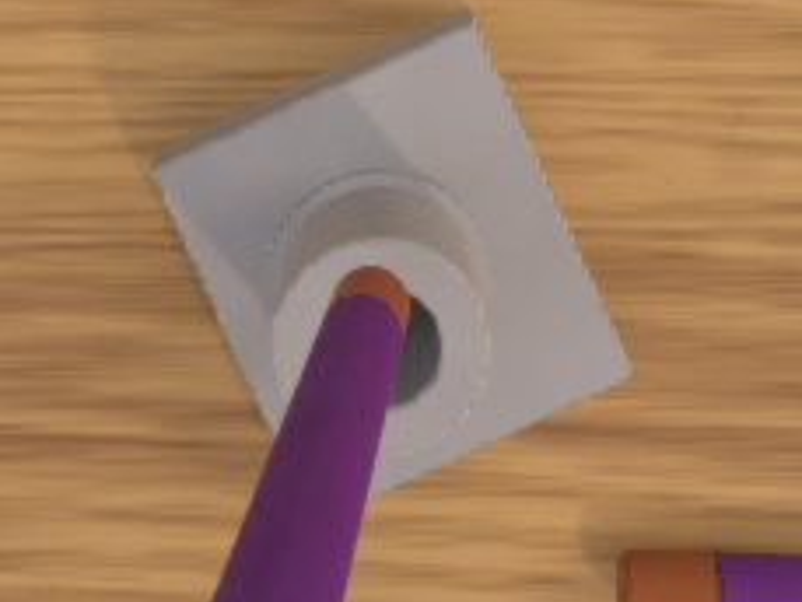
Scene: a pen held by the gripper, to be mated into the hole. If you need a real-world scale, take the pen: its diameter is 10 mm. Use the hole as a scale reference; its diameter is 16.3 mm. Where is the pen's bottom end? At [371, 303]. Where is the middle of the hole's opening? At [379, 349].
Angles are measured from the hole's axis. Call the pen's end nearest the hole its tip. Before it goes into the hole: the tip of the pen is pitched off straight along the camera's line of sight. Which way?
Away from the lens

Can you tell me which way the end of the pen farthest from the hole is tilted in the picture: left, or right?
Left

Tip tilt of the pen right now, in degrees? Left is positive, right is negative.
-5°

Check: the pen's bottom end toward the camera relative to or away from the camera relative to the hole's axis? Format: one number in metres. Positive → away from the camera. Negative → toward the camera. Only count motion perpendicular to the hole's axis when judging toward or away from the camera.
-0.0096

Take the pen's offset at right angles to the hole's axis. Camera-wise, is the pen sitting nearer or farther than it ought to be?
nearer
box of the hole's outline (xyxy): [318, 287, 441, 410]
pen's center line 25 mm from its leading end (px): [353, 360]
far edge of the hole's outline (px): [380, 410]
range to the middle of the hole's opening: 27.1 cm
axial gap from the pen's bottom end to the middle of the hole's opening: 0.0108 m
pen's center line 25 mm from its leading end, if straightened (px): [371, 375]
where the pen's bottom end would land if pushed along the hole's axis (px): [371, 277]
